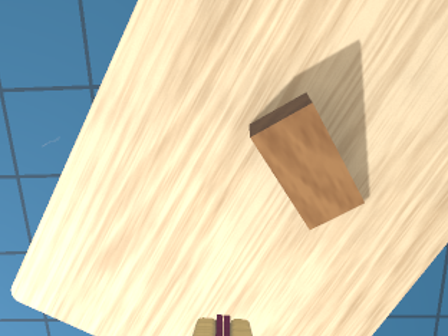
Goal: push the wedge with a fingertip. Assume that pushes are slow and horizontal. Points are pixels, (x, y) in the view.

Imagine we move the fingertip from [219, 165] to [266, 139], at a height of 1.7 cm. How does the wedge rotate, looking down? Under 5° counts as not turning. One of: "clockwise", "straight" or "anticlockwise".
clockwise
